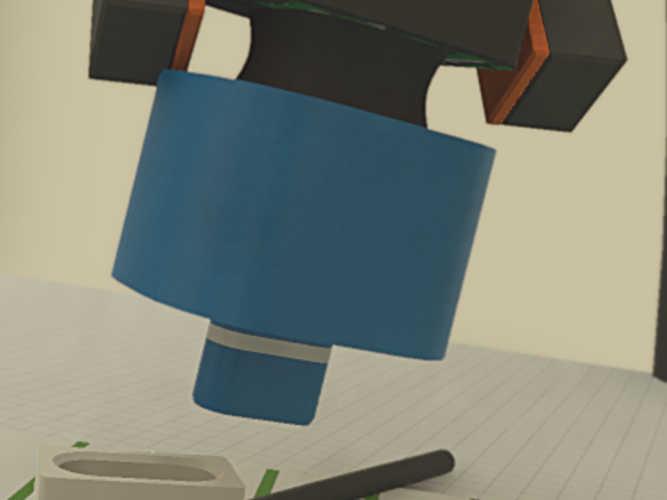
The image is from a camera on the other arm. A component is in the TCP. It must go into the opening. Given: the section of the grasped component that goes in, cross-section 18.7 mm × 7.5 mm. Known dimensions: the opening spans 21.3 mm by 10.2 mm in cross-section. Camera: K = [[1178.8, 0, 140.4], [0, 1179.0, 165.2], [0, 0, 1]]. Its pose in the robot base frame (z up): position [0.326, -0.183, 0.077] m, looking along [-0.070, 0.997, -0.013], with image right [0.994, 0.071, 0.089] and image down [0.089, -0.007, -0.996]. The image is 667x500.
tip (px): x=252, y=412
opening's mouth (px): x=138, y=466
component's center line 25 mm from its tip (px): x=295, y=236
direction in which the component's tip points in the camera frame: [-0.24, 0.97, 0.03]
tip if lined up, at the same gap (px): x=143, y=410
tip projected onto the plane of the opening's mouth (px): x=247, y=466
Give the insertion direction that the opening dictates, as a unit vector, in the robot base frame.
[0.00, 0.00, -1.00]
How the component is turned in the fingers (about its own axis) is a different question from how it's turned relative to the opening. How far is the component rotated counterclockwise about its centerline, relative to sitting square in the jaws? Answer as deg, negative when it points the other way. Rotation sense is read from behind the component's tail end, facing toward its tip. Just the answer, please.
+17
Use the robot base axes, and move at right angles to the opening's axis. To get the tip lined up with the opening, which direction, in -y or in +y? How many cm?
0.60 cm -y
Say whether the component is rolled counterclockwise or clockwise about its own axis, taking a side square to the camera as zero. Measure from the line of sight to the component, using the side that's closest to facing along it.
counterclockwise
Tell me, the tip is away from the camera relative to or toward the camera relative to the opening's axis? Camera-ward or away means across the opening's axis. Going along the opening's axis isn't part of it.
away
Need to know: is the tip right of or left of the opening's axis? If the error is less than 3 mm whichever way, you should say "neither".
right
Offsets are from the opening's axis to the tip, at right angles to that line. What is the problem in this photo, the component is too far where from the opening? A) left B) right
B
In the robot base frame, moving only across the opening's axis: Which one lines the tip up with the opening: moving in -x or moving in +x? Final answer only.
-x
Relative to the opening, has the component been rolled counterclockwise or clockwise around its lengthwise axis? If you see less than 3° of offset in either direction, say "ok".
counterclockwise
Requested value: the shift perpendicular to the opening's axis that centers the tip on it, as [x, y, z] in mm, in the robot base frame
[-14.7, -6.0, 0.0]
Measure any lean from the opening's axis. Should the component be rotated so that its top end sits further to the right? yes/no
no
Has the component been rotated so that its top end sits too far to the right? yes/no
yes
